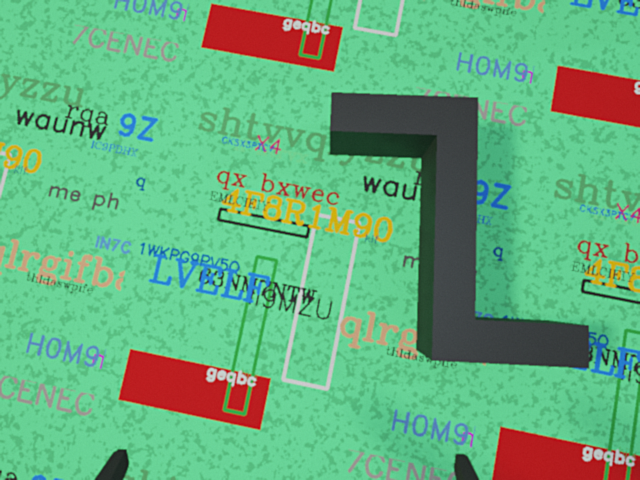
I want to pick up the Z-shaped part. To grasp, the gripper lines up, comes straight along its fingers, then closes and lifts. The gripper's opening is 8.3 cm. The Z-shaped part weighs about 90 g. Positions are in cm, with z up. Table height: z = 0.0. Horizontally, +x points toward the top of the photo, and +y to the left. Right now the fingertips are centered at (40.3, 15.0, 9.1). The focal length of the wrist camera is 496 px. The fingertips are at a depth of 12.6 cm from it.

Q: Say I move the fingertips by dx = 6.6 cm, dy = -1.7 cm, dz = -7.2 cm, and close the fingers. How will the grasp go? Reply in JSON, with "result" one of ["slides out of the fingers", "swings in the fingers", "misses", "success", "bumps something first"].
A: {"result": "bumps something first"}
